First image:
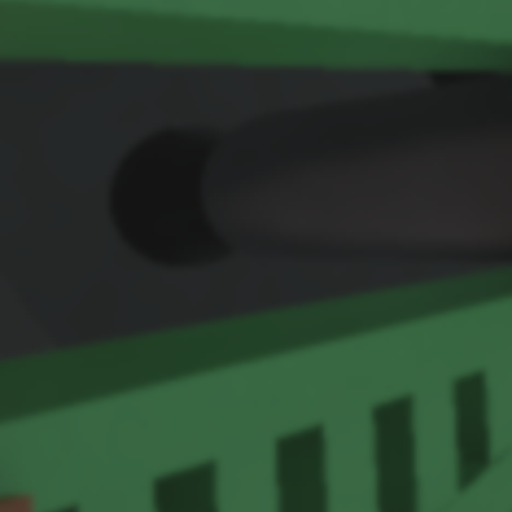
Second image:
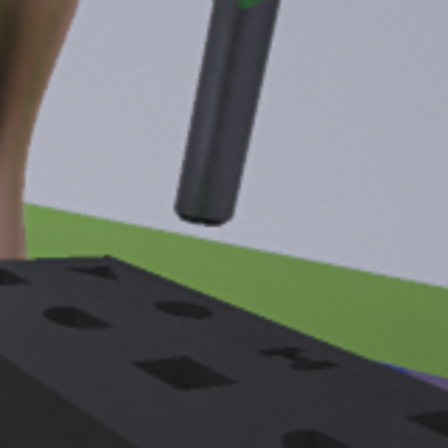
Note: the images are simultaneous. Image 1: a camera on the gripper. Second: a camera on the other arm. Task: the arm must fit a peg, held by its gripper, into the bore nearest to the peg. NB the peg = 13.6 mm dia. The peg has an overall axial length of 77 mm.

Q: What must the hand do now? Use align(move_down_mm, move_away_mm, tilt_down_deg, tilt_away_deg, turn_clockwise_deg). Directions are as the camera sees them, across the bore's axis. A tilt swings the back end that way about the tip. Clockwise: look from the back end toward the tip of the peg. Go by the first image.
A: align(0.2, 0.0, 0, 0, 0)
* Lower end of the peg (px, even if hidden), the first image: (276, 186)
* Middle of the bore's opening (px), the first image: (191, 195)
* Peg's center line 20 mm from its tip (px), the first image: (372, 179)
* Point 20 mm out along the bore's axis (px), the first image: (270, 189)
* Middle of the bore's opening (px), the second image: (183, 309)
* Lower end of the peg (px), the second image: (201, 222)
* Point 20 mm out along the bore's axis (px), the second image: (200, 227)
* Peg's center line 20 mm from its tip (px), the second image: (219, 133)
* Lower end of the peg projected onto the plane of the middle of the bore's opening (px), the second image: (183, 309)
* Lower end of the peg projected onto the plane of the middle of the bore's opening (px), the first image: (192, 193)
